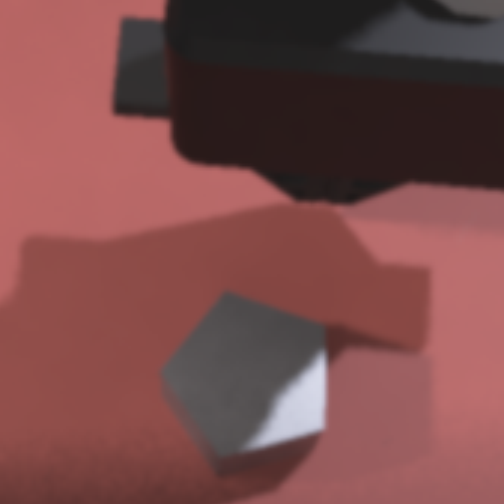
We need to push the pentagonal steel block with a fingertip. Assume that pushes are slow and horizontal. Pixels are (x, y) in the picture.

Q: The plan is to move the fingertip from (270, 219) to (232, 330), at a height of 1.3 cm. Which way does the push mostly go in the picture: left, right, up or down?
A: down

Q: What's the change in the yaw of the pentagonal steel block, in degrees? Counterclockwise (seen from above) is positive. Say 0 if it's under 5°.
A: 15
